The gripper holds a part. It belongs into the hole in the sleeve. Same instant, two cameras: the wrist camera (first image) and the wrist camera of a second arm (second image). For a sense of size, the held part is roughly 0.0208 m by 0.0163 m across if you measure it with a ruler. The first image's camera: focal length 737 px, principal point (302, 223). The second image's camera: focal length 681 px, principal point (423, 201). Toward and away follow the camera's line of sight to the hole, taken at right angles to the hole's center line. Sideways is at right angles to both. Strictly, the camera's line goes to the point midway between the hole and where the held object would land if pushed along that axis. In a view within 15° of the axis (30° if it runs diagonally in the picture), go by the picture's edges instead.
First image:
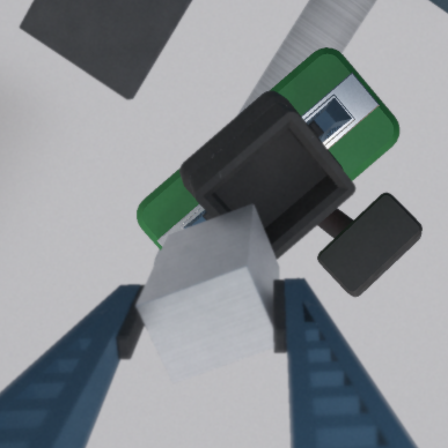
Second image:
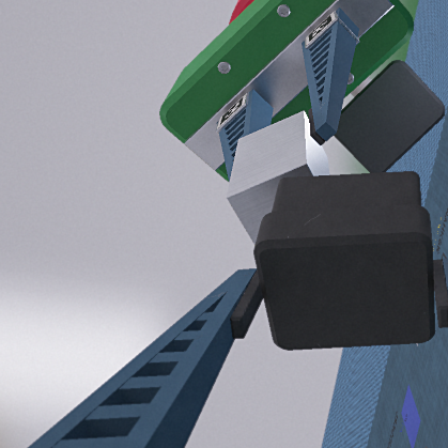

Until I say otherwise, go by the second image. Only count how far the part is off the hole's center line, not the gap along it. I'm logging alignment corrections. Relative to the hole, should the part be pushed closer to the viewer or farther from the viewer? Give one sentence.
It should be pushed closer to the viewer.
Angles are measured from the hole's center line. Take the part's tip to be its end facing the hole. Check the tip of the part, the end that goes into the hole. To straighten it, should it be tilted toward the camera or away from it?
Away from it
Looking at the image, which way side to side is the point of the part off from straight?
Right
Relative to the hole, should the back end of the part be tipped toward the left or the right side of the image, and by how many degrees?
Toward the right side, 5 degrees
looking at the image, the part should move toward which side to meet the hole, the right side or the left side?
the right side
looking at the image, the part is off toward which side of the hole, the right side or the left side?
the left side
